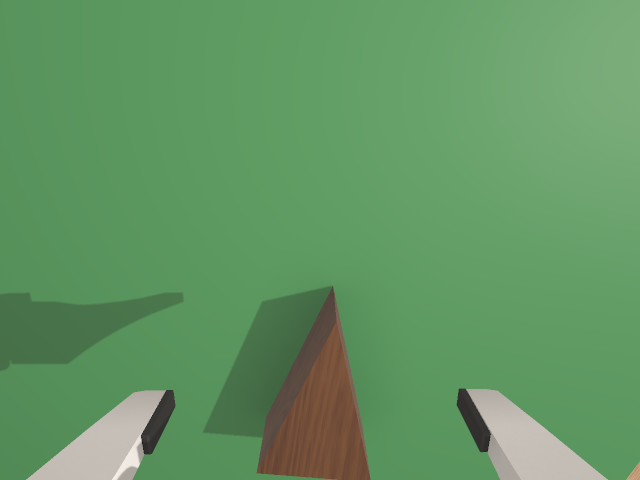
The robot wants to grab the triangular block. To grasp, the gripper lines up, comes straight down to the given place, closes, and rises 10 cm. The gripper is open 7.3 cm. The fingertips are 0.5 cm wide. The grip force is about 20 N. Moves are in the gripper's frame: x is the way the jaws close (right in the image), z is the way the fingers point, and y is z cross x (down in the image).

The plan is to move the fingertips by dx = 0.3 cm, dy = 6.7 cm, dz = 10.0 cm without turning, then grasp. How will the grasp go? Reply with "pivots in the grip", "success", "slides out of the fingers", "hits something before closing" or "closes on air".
success

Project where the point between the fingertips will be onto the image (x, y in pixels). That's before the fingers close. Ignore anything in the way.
[321, 372]
